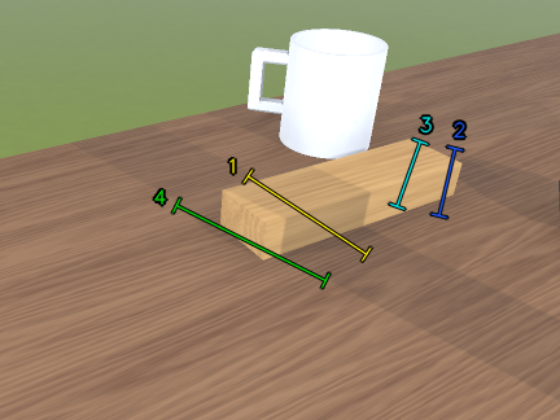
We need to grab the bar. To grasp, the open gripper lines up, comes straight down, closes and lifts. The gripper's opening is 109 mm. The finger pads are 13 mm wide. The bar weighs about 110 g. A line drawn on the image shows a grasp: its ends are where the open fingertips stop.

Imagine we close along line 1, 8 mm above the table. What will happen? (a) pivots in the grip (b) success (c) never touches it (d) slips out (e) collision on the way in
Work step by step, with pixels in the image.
Open fingertips: (248, 176) and (366, 254)
Way in: clear.
The fingers overlap it by 17 mm from their tips.
Width at the pads: 44 mm
Once gripped, the pads press on it head-on.
Weight: about 110 g
Center of mass: (345, 192), 35 mm horizontally from the middle of where it's gripped
The pads can hold that.
Answer: b
